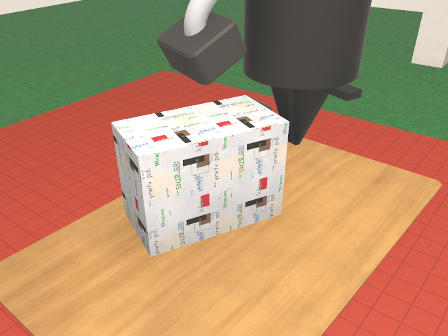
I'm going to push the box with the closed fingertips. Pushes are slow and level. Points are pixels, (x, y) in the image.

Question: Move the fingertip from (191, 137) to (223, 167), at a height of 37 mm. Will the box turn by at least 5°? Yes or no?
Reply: Yes
